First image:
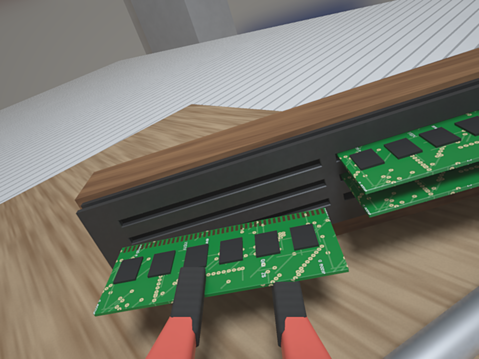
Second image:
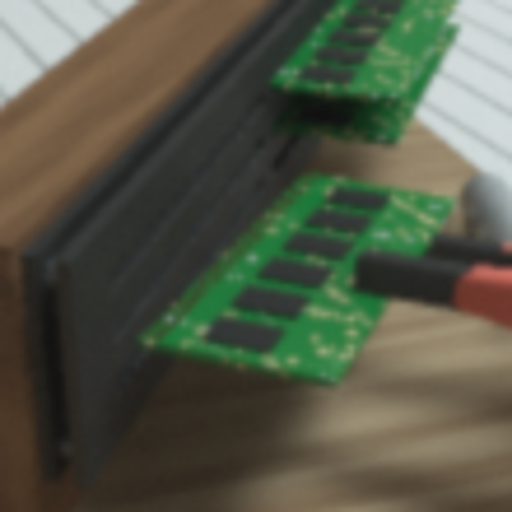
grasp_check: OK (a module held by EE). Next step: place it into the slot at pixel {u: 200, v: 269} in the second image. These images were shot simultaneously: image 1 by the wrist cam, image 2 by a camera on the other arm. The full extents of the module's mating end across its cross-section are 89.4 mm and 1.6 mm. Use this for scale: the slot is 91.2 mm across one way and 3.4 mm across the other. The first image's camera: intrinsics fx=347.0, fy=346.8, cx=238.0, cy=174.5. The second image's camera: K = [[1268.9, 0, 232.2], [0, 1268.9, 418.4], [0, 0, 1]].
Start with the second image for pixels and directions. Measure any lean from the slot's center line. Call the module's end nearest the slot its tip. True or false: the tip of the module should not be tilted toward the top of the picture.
True

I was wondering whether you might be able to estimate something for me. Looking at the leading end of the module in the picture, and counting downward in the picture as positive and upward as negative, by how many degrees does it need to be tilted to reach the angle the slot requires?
+2°

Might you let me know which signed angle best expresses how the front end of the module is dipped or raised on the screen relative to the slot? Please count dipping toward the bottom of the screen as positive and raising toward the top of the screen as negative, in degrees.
-2°

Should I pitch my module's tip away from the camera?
No.

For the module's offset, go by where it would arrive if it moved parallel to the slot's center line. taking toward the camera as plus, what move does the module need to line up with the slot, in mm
-6 mm

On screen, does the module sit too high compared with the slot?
Yes

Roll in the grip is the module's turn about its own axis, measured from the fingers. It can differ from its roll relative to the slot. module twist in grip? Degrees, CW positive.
-14°

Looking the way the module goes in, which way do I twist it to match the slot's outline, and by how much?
Counterclockwise, 4°

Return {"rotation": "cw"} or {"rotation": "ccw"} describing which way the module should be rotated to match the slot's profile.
{"rotation": "ccw"}

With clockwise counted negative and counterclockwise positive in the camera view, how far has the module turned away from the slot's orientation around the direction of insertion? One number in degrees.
-4°
